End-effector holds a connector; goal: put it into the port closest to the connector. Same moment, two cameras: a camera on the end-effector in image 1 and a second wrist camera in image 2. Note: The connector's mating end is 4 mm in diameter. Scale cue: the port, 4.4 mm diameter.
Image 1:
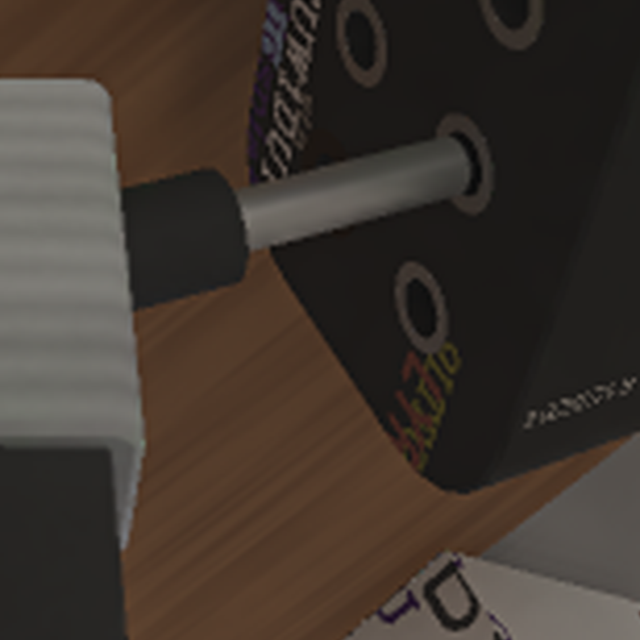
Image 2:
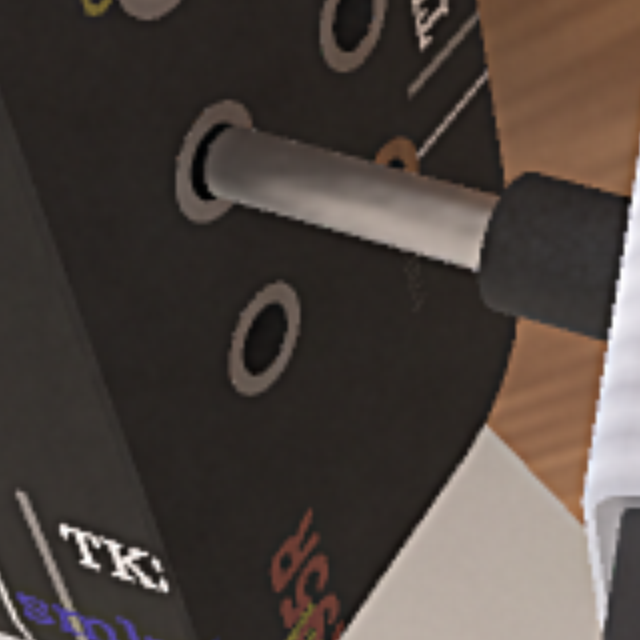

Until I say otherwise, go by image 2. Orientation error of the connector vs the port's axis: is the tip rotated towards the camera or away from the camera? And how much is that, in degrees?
0 degrees
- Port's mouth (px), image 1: (463, 163)
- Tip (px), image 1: (459, 163)
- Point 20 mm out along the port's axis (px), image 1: (195, 232)
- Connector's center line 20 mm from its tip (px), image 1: (191, 233)
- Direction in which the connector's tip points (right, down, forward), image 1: [0.94, -0.21, 0.26]
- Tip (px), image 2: (219, 158)
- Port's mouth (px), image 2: (215, 161)
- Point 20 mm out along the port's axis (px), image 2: (545, 253)
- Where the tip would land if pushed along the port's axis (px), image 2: (217, 157)
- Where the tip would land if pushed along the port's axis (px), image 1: (461, 163)
